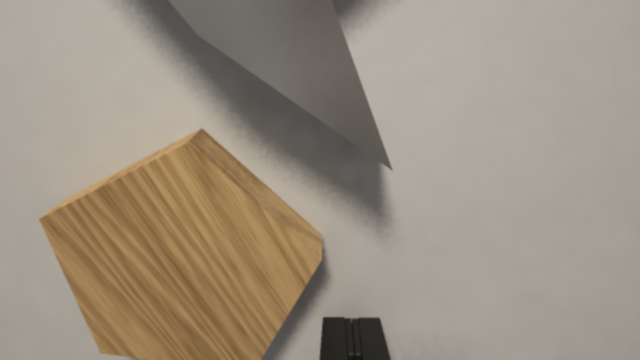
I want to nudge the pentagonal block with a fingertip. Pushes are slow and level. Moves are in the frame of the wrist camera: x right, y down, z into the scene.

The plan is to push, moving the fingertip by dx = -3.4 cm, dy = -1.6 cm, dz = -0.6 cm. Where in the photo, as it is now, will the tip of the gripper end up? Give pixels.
(237, 284)

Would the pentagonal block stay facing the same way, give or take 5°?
Yes.

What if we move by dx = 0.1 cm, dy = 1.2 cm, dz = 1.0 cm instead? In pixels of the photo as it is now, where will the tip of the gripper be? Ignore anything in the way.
(352, 355)
